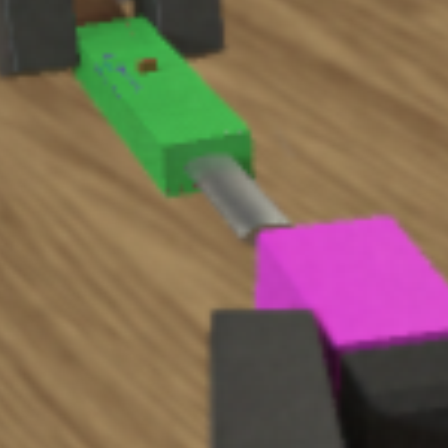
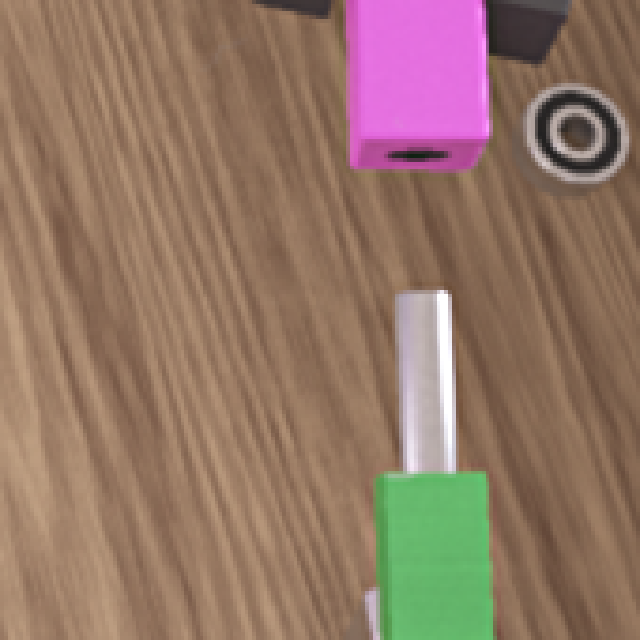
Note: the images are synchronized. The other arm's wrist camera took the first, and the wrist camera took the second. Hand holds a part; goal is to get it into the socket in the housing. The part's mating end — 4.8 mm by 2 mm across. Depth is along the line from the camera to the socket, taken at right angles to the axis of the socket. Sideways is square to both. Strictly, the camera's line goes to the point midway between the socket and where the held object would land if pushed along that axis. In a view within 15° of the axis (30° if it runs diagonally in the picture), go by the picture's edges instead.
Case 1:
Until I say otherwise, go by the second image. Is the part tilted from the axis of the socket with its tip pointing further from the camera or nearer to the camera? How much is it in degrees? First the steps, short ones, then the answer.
If it were straight, the part would be seen about 74° from end-on
It's seen about 78° from end-on
Its tail end leans 78 - 74 = 4° further from the camera, so its tip points nearer to the camera
Answer: nearer, 4°

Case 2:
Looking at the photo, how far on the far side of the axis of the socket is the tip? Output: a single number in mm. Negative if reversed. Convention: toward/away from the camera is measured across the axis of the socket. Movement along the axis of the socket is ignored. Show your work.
The second image: tip at [421, 294], socket at [418, 155]
The first image: tip at [268, 234], socket at [322, 269]
Let g be the gap along the axis, d the offset away from the second image's camera, and s the offset to the right in the second image
s ≈ -0.1 mm
In the second image it looks 12.0 mm out along the axis: 0.93 g + 0.36 d = 12.0
In the first image it looks 4.9 mm out along the axis: 0.58 g - 0.6 d + 0.56 s = 4.9
Solving: g = 11.7 mm, d = 3.1 mm
Answer: 3.1

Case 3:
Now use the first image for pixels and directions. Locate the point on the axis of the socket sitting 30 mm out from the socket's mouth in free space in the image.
[208, 111]

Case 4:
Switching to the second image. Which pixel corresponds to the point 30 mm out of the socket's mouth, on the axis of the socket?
[429, 498]

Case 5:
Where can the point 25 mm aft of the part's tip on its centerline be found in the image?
[433, 584]

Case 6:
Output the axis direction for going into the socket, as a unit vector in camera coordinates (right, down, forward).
[0.01, -0.97, 0.23]

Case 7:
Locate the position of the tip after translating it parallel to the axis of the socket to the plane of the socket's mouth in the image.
[417, 167]

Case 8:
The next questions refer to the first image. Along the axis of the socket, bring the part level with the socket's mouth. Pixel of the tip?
[317, 304]

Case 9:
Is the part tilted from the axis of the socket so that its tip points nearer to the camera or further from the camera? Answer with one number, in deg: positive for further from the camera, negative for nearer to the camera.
-3

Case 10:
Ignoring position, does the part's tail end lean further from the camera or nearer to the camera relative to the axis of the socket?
further

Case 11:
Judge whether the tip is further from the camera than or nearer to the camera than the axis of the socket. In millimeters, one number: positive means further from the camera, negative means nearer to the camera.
2.3

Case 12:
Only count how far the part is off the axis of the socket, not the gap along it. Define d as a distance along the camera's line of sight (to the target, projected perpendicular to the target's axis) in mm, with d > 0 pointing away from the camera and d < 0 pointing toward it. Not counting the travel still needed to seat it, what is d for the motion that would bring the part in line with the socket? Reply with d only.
-2.3
